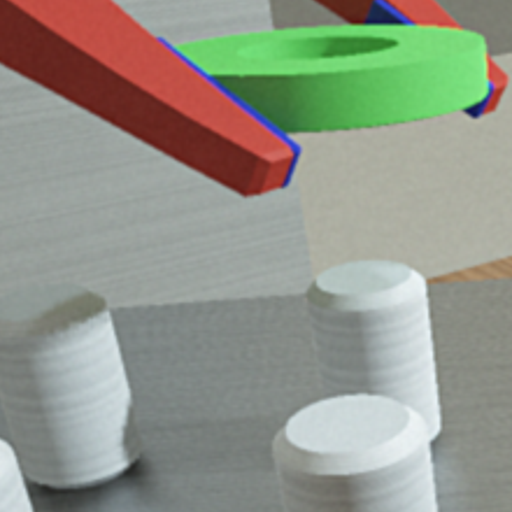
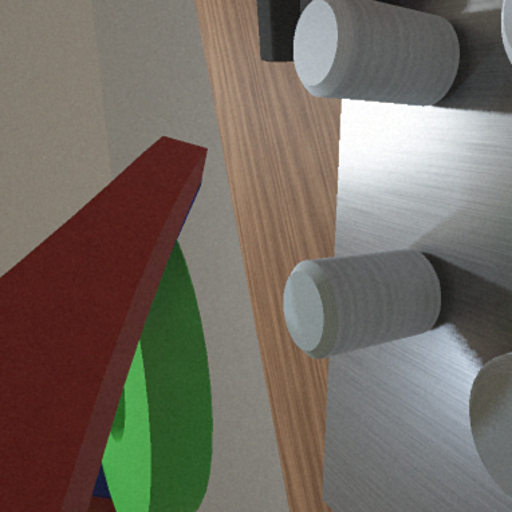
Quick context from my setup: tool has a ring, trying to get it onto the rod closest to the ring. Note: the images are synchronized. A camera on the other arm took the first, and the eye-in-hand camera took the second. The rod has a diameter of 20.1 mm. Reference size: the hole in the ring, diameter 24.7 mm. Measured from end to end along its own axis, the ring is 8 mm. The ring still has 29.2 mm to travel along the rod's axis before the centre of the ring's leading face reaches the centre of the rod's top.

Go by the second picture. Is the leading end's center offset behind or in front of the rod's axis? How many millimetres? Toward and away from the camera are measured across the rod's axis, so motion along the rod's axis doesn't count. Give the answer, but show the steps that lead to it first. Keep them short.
The second picture: leading end at (157, 349), rod at (302, 310)
The first picture: leading end at (326, 100), rod at (364, 276)
Let g be the gap along the axis, d the offset away from the second picture's camera, and s the offset downward in the second picture
s ≈ 2.1 mm
In the second picture it looks 24.7 mm out along the axis: 0.87 g + 0.49 d - 0.01 s = 24.7
In the first picture it looks -2.1 mm across the axis (right is positive): 0.95 d - 0.31 s = -2.1
Solving: g = 29.3 mm, d = -1.5 mm
Final answer: In front, 1.5 mm
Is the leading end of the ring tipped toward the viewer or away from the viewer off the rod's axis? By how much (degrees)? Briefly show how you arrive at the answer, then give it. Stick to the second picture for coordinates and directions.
Leading end at (157, 349)
10 mm back along its center line: (92, 365)
If it were straight, that would be at (92, 362)
The difference has a component of 0.3 px away from the viewer
At about 1.15 px/mm, that's 0.3 / 1.15 = 0.3 mm
Its back end leans asin(0.3 / 10) = 2° that way, so its leading end points toward the viewer
Final answer: Toward, 2°
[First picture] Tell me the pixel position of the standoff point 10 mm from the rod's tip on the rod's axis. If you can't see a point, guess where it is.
(356, 219)
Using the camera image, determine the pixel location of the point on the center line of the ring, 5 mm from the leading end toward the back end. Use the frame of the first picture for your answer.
(321, 66)
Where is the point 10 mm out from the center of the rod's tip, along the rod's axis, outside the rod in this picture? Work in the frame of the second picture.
(257, 318)
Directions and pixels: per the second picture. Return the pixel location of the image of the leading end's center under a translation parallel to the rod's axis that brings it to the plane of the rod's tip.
(307, 320)
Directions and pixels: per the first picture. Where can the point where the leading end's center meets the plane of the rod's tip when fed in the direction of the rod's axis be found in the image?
(351, 275)
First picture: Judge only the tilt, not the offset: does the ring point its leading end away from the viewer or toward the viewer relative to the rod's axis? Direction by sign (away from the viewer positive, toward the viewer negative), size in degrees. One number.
-3
